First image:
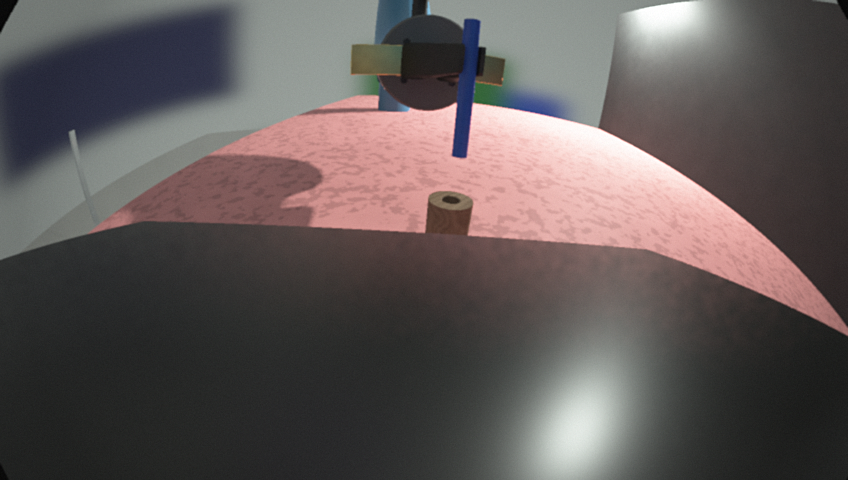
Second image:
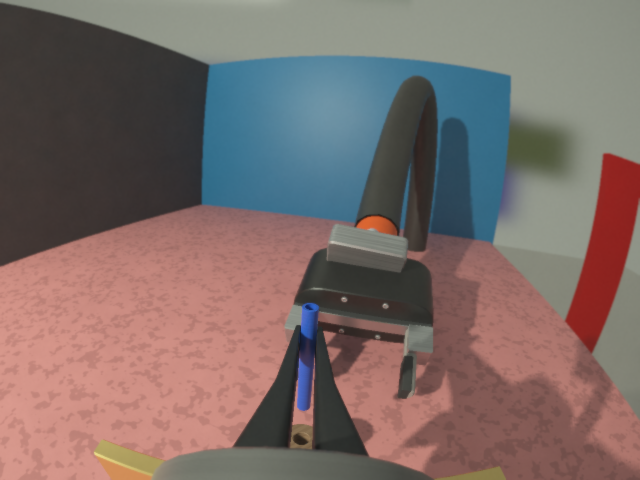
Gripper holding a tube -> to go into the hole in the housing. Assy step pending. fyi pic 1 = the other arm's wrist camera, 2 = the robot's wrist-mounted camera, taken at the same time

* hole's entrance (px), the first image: (450, 199)
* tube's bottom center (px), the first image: (459, 156)
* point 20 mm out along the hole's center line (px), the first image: (455, 162)
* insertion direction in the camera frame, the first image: [-0.08, 0.83, 0.55]
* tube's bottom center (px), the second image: (303, 405)
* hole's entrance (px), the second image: (301, 438)
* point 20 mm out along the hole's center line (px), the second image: (302, 417)
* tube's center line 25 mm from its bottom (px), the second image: (305, 373)
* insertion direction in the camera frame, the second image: [-0.07, 0.96, 0.27]
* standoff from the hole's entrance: 24.4 mm
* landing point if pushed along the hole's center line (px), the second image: (301, 432)
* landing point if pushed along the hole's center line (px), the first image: (453, 203)
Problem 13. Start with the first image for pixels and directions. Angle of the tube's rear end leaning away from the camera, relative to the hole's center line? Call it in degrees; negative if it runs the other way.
+3
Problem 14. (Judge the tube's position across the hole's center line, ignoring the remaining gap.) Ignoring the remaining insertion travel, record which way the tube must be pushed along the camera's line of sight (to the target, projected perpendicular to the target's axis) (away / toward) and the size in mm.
Away, 4.3 mm
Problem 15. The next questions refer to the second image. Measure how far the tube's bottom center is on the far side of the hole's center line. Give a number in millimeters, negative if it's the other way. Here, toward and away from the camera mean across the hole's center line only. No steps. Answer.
+4.5
